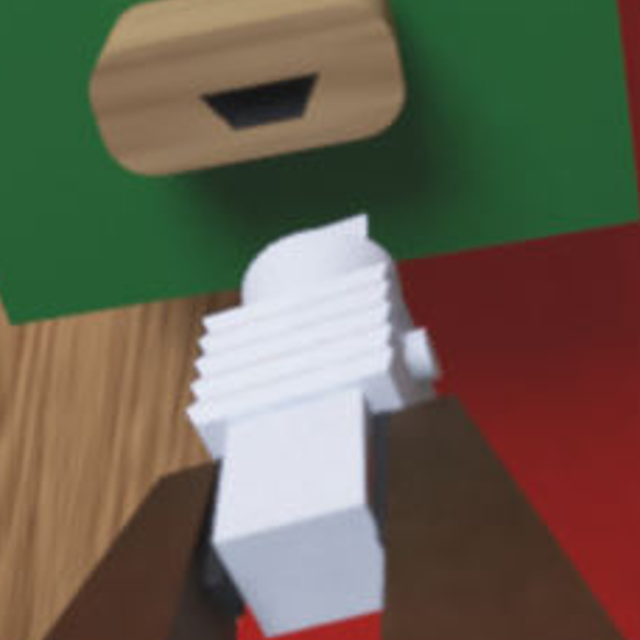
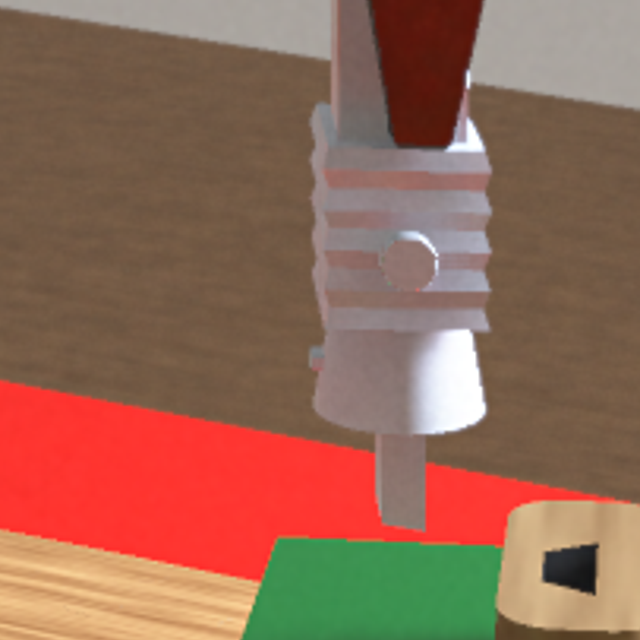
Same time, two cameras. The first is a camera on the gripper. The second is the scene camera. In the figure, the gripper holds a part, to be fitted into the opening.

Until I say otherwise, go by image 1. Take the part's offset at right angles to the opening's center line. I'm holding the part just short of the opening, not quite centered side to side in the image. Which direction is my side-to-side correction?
Leftward.
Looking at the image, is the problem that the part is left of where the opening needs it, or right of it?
It's right of it.
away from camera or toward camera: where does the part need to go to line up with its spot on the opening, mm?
toward camera, 19 mm
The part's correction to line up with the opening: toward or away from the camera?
Toward
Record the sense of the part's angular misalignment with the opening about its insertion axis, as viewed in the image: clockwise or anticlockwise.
anticlockwise
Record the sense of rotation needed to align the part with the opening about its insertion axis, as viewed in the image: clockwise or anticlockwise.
clockwise
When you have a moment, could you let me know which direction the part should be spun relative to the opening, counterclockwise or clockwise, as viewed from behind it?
Clockwise
